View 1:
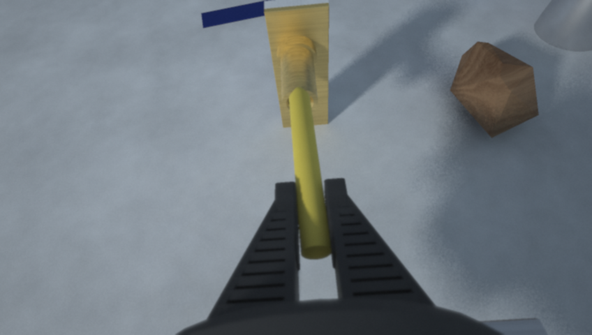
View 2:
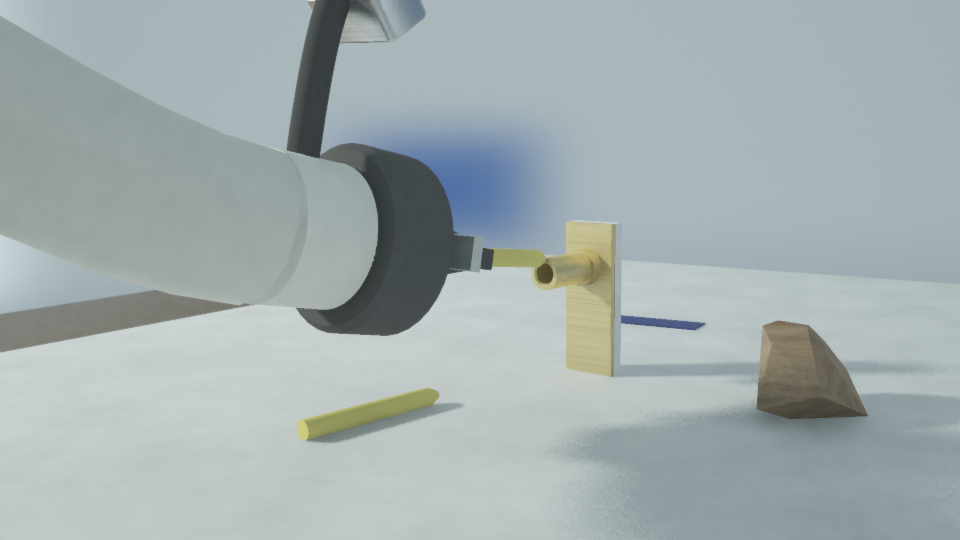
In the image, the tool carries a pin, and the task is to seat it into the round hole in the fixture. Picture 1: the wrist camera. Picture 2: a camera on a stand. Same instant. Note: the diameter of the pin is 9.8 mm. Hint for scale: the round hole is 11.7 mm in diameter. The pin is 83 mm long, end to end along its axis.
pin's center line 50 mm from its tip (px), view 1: (307, 171)
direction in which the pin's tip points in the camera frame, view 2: [0.65, 0.00, 0.76]
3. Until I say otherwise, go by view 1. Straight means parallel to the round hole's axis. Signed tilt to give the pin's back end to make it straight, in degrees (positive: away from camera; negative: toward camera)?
+7°
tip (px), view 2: (543, 258)
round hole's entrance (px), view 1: (299, 103)
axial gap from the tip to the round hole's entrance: 0.4 mm
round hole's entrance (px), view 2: (543, 274)
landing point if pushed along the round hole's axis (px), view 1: (298, 90)
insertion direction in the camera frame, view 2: [0.67, -0.12, 0.73]
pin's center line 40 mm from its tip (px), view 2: (497, 257)
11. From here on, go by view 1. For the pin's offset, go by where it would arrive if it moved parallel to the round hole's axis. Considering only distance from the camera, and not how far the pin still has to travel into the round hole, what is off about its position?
It is too close to the camera
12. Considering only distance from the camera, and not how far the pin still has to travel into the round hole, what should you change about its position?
Move it farther from the camera
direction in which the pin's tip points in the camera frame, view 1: [-0.06, -0.76, 0.65]
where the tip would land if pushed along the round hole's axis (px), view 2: (543, 258)
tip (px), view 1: (298, 90)
